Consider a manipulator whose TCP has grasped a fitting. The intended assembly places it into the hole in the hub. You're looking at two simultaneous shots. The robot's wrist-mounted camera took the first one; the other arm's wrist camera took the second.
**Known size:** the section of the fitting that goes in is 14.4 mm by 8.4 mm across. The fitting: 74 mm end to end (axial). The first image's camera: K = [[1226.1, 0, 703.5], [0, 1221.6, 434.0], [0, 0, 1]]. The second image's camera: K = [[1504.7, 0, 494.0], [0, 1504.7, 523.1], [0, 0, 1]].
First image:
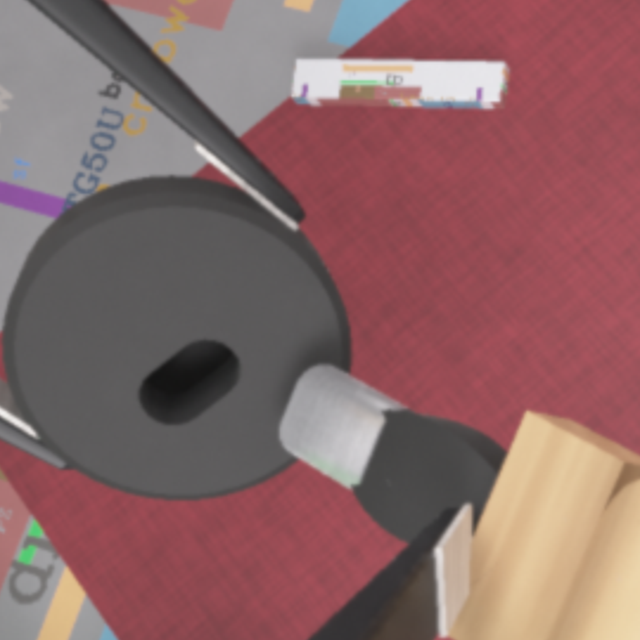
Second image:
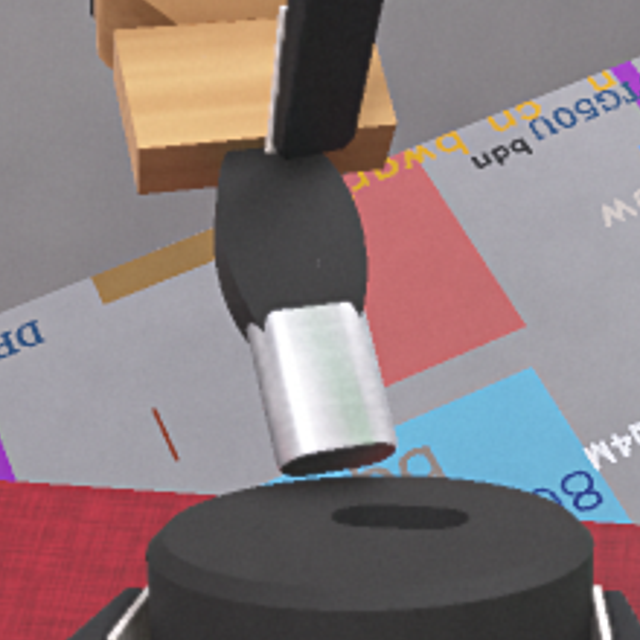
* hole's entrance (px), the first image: [190, 382]
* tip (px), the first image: [308, 407]
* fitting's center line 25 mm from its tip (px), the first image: [425, 475]
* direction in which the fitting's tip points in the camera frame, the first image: [-0.80, -0.40, 0.45]
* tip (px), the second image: [338, 459]
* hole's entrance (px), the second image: [400, 516]
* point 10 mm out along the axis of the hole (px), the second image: [398, 425]
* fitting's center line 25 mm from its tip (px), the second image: [293, 268]
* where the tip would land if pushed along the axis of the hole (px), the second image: [339, 483]
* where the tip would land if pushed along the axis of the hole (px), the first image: [306, 400]
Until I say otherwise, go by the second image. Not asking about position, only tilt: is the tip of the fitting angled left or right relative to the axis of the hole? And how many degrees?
12° right
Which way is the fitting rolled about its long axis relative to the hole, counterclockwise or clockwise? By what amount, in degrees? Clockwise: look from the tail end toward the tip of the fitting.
27° counterclockwise
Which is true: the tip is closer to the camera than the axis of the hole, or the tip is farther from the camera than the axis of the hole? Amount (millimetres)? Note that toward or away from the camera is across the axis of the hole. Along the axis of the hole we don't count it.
15.1 mm farther
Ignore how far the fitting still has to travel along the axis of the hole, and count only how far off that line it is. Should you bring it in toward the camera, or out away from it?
In toward the camera
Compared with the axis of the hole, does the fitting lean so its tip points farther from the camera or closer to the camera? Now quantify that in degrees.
32° closer
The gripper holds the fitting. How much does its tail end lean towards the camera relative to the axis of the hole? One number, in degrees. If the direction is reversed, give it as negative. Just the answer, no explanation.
-32
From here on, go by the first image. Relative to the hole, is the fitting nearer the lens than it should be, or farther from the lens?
Farther
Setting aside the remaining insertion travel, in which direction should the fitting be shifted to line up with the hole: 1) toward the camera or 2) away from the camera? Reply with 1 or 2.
1
